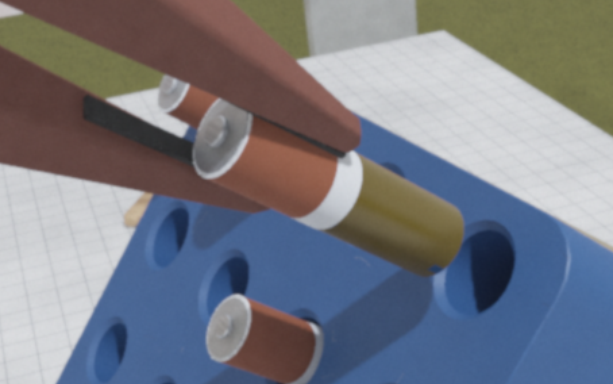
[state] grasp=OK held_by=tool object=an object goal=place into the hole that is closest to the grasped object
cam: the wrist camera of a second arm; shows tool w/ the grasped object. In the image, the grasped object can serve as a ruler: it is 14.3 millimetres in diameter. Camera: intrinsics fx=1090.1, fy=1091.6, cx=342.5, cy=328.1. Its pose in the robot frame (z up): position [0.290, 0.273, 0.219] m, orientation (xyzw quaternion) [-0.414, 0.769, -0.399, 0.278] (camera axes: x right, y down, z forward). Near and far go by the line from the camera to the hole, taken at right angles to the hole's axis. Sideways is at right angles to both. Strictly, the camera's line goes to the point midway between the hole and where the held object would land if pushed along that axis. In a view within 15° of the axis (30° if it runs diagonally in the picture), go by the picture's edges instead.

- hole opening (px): (473, 269)
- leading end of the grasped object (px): (435, 240)
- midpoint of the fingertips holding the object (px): (311, 171)
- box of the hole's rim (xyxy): [439, 227, 509, 312]
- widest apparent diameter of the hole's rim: 90 px
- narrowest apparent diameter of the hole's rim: 63 px
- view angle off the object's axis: 47°
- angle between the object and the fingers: 1°
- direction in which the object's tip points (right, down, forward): [0.71, 0.27, 0.65]
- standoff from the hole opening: 9.3 mm
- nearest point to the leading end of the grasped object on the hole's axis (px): (440, 253)
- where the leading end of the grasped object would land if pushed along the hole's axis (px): (467, 257)
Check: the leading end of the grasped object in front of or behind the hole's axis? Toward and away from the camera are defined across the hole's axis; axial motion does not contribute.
behind
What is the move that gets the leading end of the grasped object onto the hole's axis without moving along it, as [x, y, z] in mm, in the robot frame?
[-2.9, 0.9, -1.1]
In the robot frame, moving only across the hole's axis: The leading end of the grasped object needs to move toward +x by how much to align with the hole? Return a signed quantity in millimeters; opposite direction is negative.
-2.9
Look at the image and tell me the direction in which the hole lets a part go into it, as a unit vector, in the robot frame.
[0.00, -0.76, -0.65]
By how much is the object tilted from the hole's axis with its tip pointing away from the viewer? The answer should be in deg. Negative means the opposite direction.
1
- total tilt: 1°
